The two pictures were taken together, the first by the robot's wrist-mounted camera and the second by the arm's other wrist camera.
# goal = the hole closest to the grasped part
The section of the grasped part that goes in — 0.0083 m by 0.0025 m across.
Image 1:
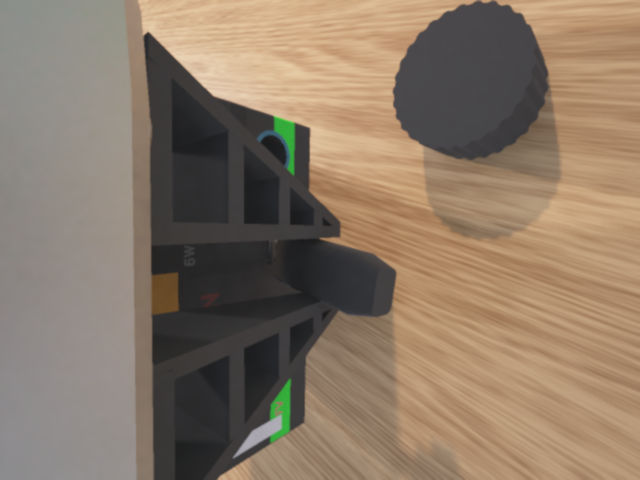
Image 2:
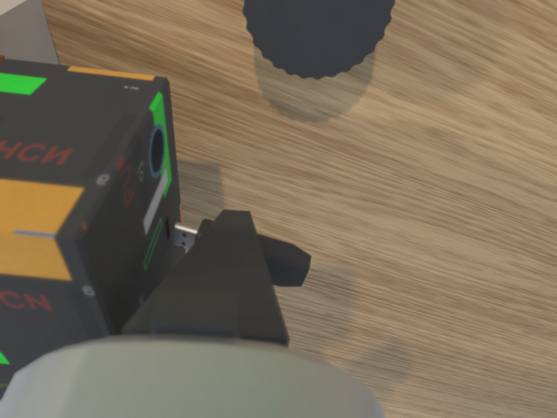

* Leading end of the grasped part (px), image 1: [273, 251]
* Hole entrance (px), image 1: [271, 249]
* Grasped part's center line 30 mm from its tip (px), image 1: [349, 279]
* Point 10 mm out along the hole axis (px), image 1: [296, 252]
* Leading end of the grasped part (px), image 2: [174, 233]
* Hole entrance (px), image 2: [167, 228]
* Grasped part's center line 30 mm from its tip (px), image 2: [274, 262]
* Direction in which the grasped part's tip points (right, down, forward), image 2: [-0.96, -0.28, -0.03]
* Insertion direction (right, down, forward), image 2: [-0.99, -0.11, -0.03]
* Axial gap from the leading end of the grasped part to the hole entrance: 2.2 mm
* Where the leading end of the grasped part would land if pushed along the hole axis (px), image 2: [166, 232]
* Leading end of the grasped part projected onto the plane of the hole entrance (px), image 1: [268, 250]

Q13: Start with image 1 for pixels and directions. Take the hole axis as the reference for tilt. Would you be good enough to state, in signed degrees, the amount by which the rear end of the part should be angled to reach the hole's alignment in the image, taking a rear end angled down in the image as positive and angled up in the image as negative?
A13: -8°

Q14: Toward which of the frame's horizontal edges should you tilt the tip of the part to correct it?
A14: Toward the bottom edge

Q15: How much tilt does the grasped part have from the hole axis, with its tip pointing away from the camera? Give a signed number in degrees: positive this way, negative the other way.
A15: 6

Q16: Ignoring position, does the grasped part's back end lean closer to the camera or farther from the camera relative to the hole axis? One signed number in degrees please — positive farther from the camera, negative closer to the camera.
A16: -6

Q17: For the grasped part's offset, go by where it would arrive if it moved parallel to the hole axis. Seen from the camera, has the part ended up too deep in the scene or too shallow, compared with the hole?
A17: Too shallow

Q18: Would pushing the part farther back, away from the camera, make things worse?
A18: No

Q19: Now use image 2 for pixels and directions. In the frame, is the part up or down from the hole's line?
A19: It's down from the line in the frame.
